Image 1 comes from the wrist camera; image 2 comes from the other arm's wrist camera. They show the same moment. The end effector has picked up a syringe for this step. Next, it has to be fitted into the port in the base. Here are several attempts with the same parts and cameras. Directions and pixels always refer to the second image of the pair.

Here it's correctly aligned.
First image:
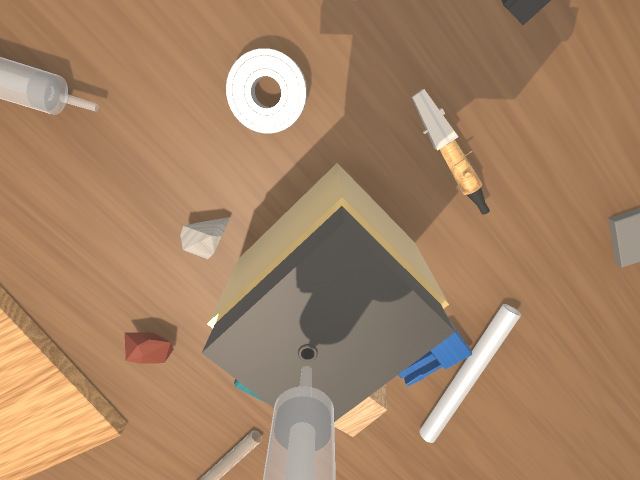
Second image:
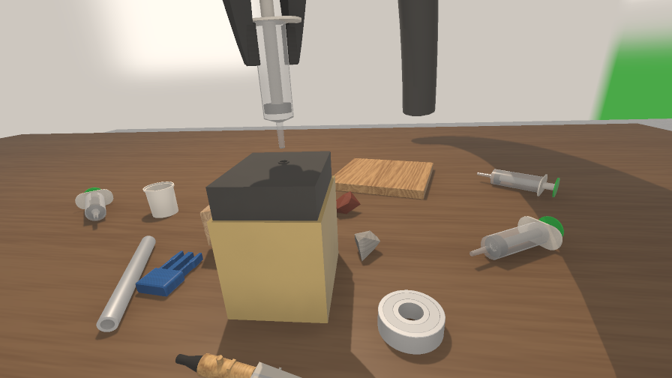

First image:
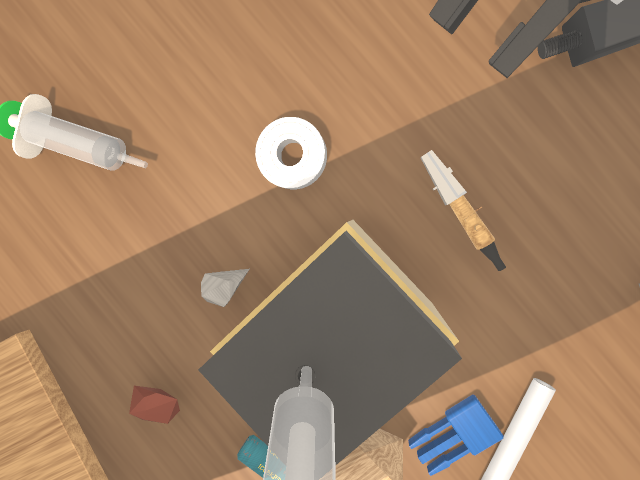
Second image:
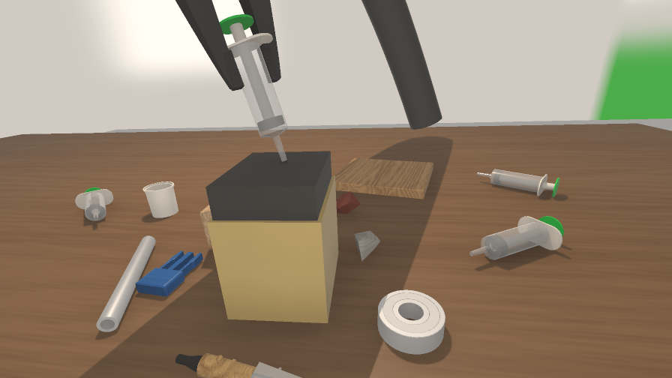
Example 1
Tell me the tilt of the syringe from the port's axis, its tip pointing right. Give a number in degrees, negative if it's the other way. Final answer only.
14
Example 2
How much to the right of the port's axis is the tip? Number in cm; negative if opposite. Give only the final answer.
0.1
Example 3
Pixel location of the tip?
(284, 160)
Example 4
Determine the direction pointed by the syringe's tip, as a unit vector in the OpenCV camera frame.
[0.31, 0.93, 0.19]

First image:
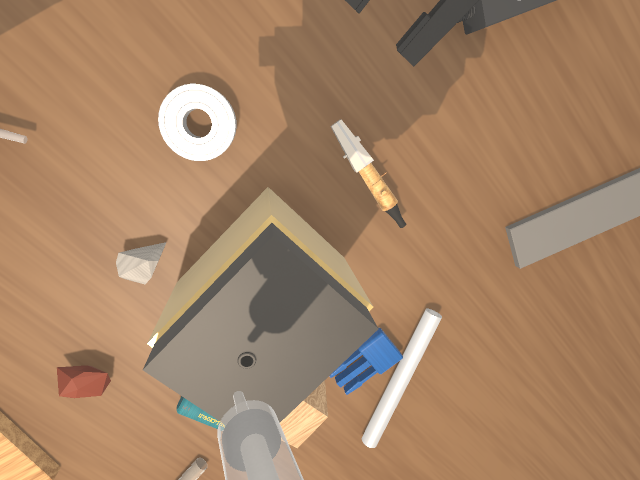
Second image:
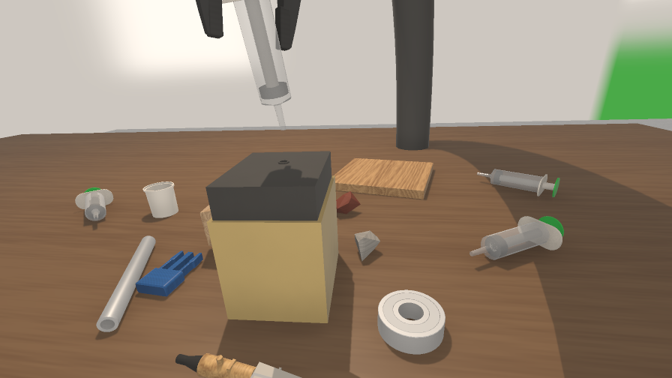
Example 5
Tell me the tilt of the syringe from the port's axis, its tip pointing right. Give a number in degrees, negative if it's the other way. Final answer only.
8
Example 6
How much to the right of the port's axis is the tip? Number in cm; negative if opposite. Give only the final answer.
0.2
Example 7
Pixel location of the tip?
(283, 129)
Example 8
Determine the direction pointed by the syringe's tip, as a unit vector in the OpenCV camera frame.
[0.14, 0.82, 0.55]

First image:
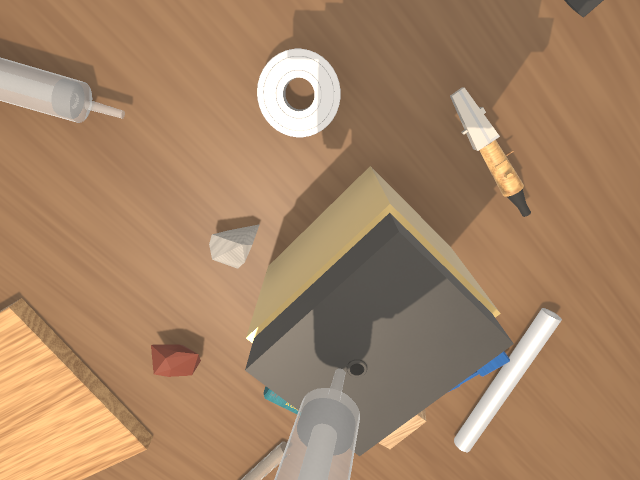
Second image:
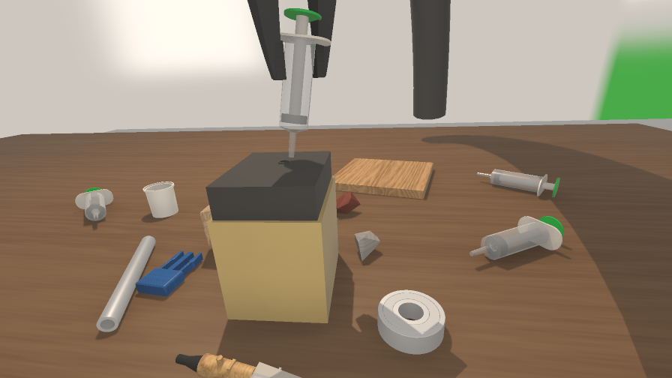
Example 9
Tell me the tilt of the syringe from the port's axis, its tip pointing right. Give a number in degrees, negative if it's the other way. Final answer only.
-10
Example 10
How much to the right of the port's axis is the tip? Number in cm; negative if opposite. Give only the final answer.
0.6
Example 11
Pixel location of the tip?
(291, 157)
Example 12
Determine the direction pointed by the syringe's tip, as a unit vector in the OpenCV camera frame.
[-0.11, 0.96, 0.25]
